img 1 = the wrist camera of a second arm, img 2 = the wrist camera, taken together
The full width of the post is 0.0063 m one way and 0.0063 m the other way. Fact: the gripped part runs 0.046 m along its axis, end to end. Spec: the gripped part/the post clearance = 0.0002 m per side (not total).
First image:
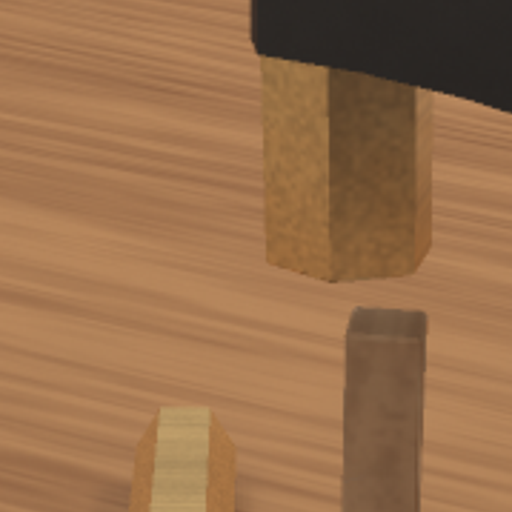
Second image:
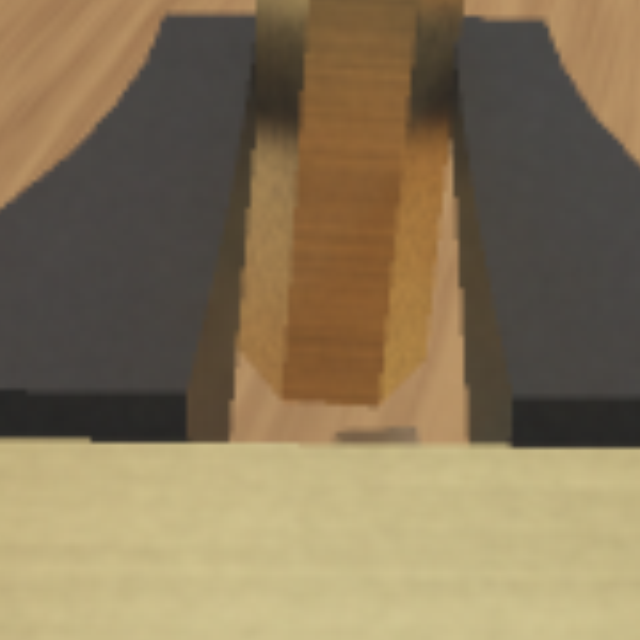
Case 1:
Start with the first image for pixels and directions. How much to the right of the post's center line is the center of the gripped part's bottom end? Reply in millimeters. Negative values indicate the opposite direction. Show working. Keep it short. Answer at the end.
Lower end at [350, 257], post at [386, 321]
Gap along the axis ≈ 6.7 mm
Pushed straight on, it lands at [348, 335]
Its miss has a component of 37.9 px left
Scale that way ≈ 12.29 px/mm
Offset = 37.9 / 12.29 = 3.1 mm
Final answer: -3.1
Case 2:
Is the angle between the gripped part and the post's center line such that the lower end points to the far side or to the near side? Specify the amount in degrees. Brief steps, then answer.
Lower end at [350, 257]
10 mm back along its center line: [349, 132]
If it were straight, that would be at [352, 135]
The difference has a component of 2.8 px to the far side
At about 4.14 px/mm, that's 2.8 / 4.14 = 0.7 mm
Its upper end leans asin(0.7 / 10) = 4° that way, so its lower end points to the near side
Final answer: 4° to the near side
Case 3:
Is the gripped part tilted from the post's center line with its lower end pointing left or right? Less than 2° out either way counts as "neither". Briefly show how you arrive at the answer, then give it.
Lower end at [350, 257]
10 mm back along its center line: [349, 132]
If it were straight, that would be at [352, 135]
The difference has a component of 3.2 px left
At about 13.06 px/mm, that's 3.2 / 13.06 = 0.2 mm
Its upper end leans asin(0.2 / 10) = 1° that way, so its lower end points right
Final answer: neither
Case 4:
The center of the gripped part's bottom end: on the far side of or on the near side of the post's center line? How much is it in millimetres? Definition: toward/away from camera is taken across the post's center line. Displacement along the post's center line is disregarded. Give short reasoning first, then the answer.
The first image: lower end at [350, 257], post at [386, 321]
The second image: lower end at [331, 358], post at [380, 452]
Let g be the gap along the axis, d the offset away from the first image's camera, and s the offset to the right in the first image
s ≈ -3.1 mm
In the first image it looks 4.9 mm out along the axis: 0.92 g + 0.39 d = 4.9
In the second image it looks -3.7 mm across the axis (right is positive): 0.97 d + 0.23 s = -3.7
Solving: g = 6.6 mm, d = -3.1 mm
Final answer: 3.1 mm to the near side
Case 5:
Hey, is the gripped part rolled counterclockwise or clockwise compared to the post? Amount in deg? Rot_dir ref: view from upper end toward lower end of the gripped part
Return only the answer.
7° clockwise
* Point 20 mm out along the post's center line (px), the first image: [393, 82]
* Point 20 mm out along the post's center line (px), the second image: [386, 221]
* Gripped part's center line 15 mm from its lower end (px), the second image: [346, 177]
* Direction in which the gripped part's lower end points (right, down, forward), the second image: [-0.08, 0.90, 0.43]
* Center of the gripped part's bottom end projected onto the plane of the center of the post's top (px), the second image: [330, 431]
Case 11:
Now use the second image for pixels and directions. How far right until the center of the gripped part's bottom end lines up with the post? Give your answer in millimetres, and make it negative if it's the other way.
3.7
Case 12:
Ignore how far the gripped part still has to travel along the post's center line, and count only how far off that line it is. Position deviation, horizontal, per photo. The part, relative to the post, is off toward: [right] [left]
Left
